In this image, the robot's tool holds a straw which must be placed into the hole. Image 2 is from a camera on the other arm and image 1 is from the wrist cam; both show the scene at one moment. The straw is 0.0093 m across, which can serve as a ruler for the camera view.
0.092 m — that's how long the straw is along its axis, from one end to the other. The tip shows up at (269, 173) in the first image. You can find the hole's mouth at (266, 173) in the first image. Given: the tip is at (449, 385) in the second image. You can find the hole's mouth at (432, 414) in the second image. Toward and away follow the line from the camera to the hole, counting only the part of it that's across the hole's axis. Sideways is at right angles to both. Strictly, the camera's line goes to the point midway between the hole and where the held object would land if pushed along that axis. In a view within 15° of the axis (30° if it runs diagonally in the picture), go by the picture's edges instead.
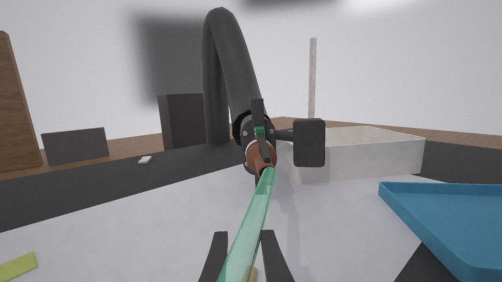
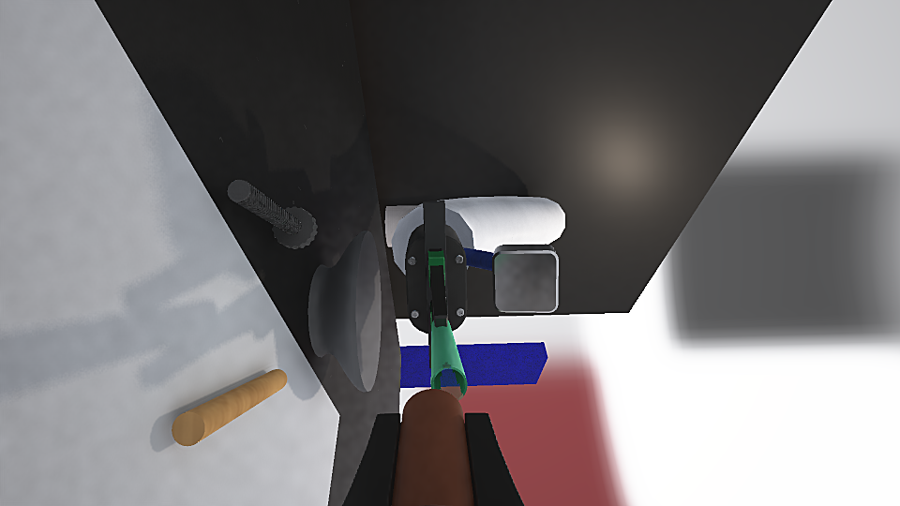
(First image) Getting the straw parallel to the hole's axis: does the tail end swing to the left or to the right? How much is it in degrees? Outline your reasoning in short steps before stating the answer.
Tip at (269, 173)
50 mm back along its center line: (256, 214)
If it were straight, that would be at (285, 214)
The difference has a component of 27.6 px to the left
At about 2.24 px/mm, that's 27.6 / 2.24 = 12.3 mm
Its tail end leans asin(12.3 / 50) = 14° that way, so its tip points to the right
Answer: Right, 14 degrees
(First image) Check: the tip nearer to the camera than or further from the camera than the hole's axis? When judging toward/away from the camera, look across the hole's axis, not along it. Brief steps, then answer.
The first image: tip at (269, 173), hole at (266, 173)
The second image: tip at (449, 385), hole at (432, 414)
Let g be the gap along the axis, d the offset away from the first image's camera, and s the offset to the right in the first image
s ≈ 1.9 mm
In the first image it looks 0.5 mm out along the axis: 0.38 g + 0.93 d - 0.01 s = 0.5
In the second image it looks 6.9 mm out along the axis: 0.59 g + 0.23 d + 0.77 s = 6.9
Solving: g = 10.7 mm, d = -3.8 mm
Answer: Nearer
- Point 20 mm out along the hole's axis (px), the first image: (270, 185)
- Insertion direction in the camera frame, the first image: [-0.02, -0.21, 0.98]
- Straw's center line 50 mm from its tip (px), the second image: (443, 343)
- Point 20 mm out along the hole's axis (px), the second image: (432, 368)
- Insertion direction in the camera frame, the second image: [0.01, 0.23, -0.97]
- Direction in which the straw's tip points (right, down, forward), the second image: [0.01, -0.03, -1.00]
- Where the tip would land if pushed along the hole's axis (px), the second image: (451, 411)
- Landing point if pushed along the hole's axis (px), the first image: (267, 168)
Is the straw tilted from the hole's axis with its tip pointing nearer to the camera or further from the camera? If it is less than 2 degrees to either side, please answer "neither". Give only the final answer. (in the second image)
Nearer
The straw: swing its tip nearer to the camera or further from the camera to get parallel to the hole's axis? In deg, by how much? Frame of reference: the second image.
Further, 15 degrees
